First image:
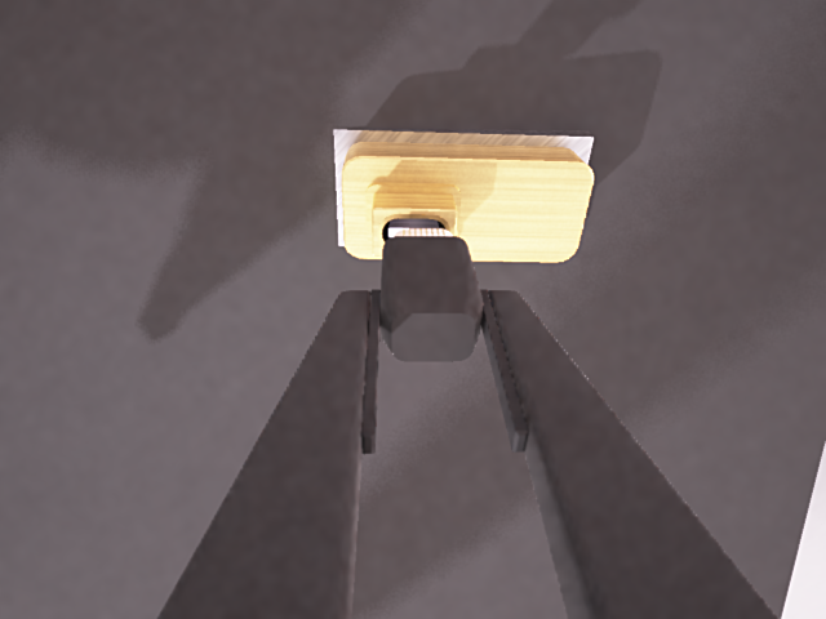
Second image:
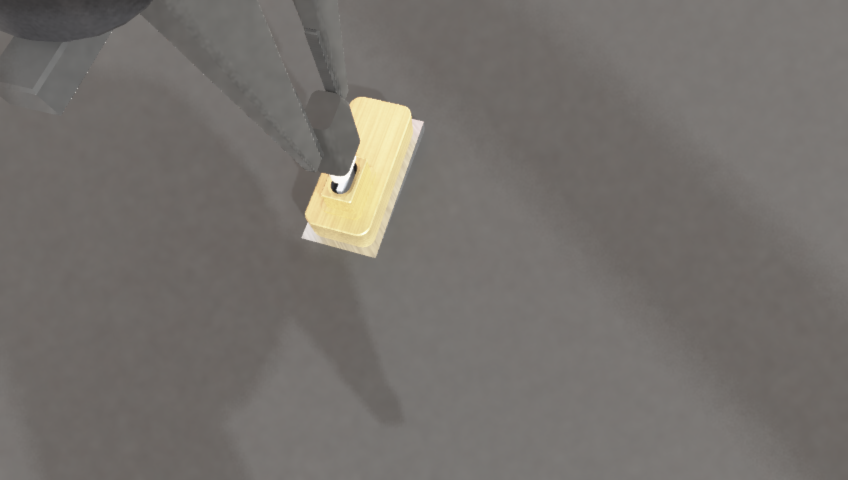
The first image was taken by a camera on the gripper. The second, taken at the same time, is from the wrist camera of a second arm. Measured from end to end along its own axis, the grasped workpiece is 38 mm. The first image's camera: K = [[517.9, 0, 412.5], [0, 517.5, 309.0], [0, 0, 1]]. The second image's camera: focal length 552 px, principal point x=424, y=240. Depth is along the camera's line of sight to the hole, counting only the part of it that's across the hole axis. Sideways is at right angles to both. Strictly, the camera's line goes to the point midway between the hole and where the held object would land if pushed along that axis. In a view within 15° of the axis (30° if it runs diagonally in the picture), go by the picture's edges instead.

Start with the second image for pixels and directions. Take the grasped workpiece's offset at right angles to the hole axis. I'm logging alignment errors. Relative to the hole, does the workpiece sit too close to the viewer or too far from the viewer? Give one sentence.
It sits too far from the viewer.

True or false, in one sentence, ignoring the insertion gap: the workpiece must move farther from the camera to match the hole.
False, it must not move farther from the camera.

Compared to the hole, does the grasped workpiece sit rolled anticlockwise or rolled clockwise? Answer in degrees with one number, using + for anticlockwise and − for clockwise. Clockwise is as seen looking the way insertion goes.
1

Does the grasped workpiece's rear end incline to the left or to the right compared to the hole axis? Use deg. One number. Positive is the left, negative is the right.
0
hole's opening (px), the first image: x=414, y=234
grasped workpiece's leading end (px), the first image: x=422, y=243
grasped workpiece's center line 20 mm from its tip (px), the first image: x=427, y=285
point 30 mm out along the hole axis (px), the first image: x=419, y=298
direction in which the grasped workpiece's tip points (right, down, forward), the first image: [-0.03, -0.55, 0.84]
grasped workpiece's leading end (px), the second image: x=343, y=166
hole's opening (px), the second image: x=344, y=176
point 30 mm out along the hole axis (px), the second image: x=327, y=136
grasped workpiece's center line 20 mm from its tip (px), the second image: x=332, y=139
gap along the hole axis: 4.8 mm
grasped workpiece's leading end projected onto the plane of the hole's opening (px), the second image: x=345, y=172
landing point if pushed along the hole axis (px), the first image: x=421, y=234
